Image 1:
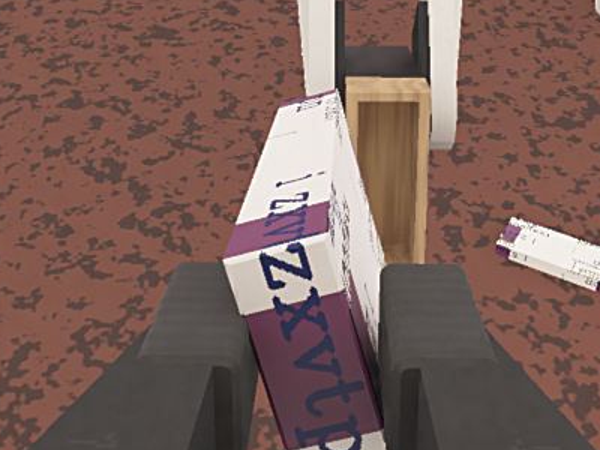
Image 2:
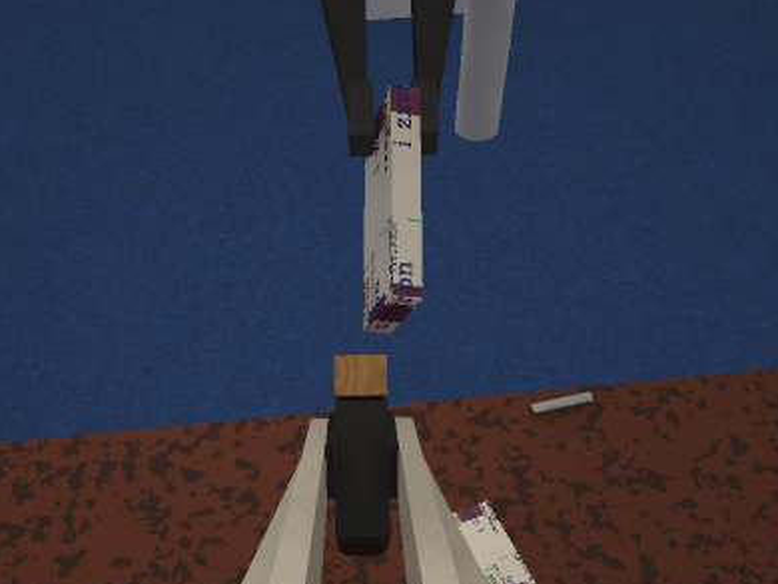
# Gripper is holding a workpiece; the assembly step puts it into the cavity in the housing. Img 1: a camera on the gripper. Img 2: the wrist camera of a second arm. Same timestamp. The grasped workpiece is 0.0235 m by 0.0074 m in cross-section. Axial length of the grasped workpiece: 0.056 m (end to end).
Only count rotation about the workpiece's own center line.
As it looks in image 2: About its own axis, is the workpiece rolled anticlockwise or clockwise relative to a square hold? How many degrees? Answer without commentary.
16° clockwise
